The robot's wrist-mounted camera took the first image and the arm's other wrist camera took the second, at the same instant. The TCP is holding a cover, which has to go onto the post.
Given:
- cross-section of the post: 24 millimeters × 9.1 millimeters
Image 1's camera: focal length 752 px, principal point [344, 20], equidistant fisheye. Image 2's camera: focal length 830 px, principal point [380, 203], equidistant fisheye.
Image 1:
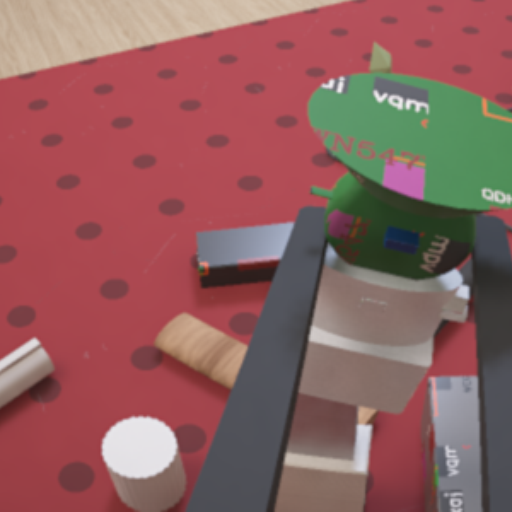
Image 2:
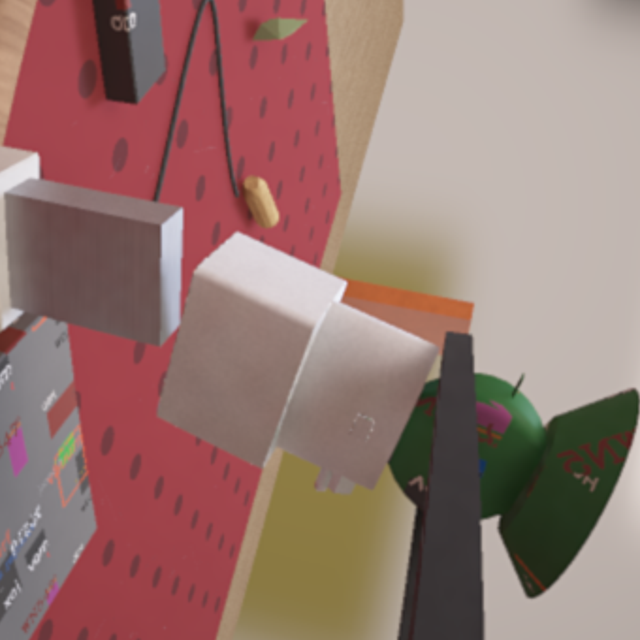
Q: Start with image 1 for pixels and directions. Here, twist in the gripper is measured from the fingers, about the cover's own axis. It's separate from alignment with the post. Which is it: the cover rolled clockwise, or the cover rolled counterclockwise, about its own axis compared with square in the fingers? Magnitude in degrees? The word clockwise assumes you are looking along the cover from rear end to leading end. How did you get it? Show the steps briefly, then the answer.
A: Across its leading end, its midline runs from [269, 353] to [404, 384]
Square in the fingers, that would run from [268, 354] to [404, 383]
So it's rolled about 1° clockwise
Answer: Clockwise, 1°

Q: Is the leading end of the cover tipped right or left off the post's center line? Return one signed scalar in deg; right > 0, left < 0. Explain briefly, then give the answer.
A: Leading end at [337, 369]
50 mm back along its center line: [397, 231]
If it were straight, that would be at [341, 210]
The difference has a component of 54.8 px right
At about 5.22 px/mm, that's 54.8 / 5.22 = 10.5 mm
Its rear end leans asin(10.5 / 50) = 12° that way, so its leading end points left
Answer: -12

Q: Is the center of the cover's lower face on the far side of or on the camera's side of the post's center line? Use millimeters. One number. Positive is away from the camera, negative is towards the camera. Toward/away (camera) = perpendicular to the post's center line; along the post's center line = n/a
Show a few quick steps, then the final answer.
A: Image 1: leading end at [337, 369], post at [310, 372]
Image 2: leading end at [195, 325], post at [171, 277]
Let g be the gap along the axis, d the offset away from image 1's camera, and s the offset to the right in image 1
s ≈ 6.4 mm
In image 1 it looks 0.6 mm out along the axis: 0.62 g + 0.79 d - 0.02 s = 0.6
In image 2 it looks 5.9 mm out along the axis: 0.94 g + 0.28 d + 0.2 s = 5.9
Solving: g = 6.1 mm, d = -3.8 mm
Answer: -3.8

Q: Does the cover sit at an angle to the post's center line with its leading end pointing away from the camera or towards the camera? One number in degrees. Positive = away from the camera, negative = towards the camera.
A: 6

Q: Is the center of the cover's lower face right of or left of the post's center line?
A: Right

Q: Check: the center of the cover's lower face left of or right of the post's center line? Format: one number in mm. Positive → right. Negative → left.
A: 6.4

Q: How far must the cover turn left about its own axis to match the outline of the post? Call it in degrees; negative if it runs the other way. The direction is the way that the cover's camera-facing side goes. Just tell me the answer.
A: 1
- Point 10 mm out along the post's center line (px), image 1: [310, 347]
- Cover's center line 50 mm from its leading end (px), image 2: [453, 444]
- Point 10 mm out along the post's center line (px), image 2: [222, 289]
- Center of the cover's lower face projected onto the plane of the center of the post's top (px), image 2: [164, 317]
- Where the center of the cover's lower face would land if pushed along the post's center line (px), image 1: [337, 384]
